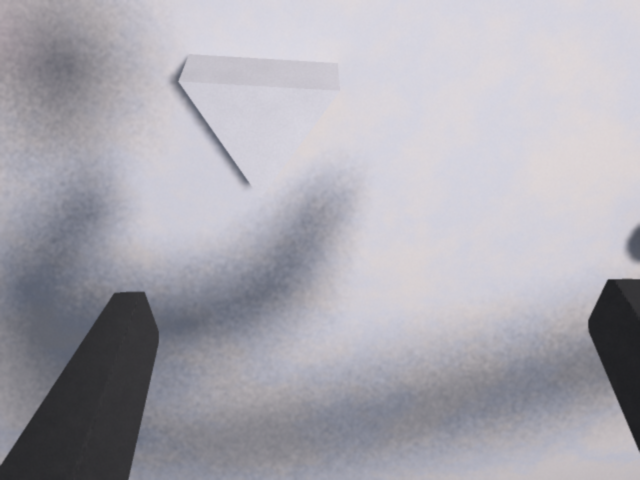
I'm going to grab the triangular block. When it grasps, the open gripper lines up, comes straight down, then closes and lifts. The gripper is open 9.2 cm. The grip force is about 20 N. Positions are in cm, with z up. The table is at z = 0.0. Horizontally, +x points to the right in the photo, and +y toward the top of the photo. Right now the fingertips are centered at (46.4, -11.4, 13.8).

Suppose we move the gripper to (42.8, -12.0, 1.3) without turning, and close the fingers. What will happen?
It's held firmly, and lifts cleanly.

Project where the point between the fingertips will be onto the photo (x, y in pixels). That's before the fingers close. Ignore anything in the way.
(250, 66)

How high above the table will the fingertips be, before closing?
1.3 cm
